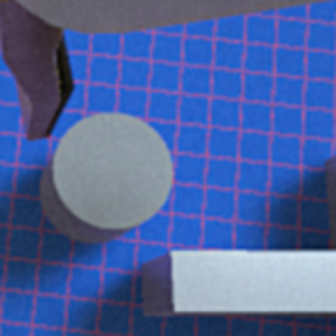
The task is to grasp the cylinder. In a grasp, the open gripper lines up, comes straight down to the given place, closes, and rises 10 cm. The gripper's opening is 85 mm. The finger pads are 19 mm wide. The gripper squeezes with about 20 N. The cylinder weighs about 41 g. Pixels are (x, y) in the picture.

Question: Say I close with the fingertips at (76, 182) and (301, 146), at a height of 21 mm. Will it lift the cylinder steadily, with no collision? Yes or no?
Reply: No
